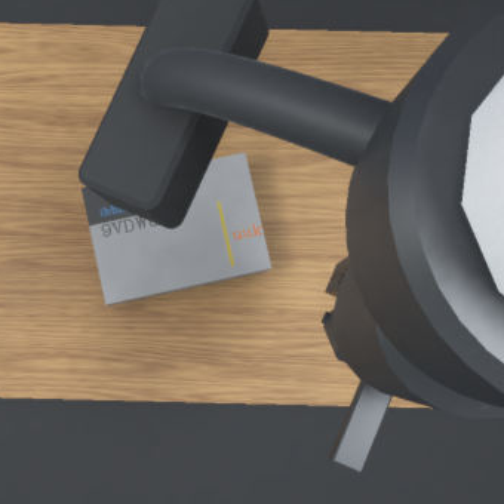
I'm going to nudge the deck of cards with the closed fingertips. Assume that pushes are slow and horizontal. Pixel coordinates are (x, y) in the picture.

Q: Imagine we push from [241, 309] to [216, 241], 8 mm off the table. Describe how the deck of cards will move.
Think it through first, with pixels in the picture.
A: In the picture, it goes mostly up.
The center of mass is at [176, 230].
The push's line passes right of the center of mass.
Pushing up, right of the center of mass, turns it counterclockwise.
Answer: It slides, and turns counterclockwise by about 20° (seen from above).
